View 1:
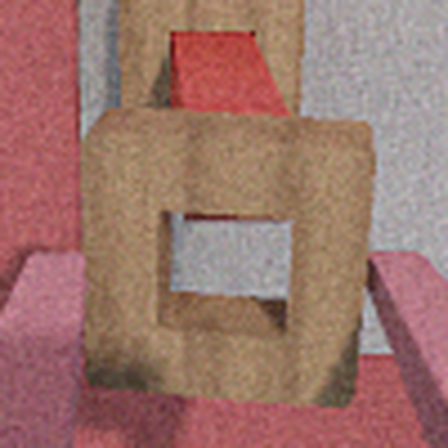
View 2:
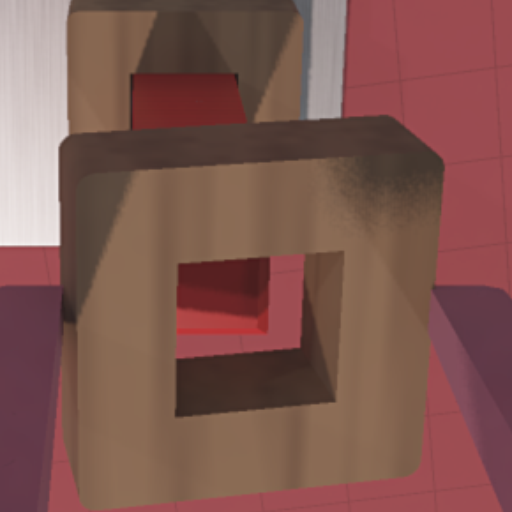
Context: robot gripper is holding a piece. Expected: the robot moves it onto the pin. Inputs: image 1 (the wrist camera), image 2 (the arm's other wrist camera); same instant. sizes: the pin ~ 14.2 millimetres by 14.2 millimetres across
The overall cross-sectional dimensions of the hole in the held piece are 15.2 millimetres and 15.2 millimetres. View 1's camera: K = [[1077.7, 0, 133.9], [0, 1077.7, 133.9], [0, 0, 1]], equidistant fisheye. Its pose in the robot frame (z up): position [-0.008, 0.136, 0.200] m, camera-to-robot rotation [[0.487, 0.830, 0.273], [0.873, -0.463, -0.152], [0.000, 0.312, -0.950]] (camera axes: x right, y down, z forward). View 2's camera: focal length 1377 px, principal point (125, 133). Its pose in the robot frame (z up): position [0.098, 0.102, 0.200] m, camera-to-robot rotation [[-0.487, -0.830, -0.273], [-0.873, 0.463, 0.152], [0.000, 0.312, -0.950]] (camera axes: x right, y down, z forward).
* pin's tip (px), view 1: (239, 176)
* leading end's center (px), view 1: (232, 239)
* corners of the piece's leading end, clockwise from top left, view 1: (101, 105), (374, 120), (353, 364), (104, 344)
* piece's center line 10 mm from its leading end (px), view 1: (223, 273)
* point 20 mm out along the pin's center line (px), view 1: (254, 236)
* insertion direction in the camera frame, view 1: [0.00, -0.31, 0.95]
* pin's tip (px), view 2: (203, 278)
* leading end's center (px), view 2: (227, 283)
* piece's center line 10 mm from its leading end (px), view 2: (256, 330)
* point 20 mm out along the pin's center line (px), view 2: (215, 368)
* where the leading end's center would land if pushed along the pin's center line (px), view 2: (220, 240)
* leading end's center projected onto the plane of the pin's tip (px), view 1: (225, 206)

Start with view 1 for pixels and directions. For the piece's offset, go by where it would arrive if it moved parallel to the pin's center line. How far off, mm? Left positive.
3 mm

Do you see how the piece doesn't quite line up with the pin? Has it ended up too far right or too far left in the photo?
It's ended up too far left.

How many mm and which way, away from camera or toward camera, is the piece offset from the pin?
4 mm away from the camera.

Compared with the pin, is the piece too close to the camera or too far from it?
Too far

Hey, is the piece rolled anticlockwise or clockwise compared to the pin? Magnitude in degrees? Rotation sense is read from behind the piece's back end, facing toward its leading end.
0°

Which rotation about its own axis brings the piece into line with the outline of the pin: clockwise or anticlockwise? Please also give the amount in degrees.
0°

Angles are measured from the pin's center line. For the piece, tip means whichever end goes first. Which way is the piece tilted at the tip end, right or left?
Right

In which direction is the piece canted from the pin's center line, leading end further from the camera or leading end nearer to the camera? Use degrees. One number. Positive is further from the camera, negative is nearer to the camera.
3

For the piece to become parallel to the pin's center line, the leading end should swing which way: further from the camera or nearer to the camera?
nearer
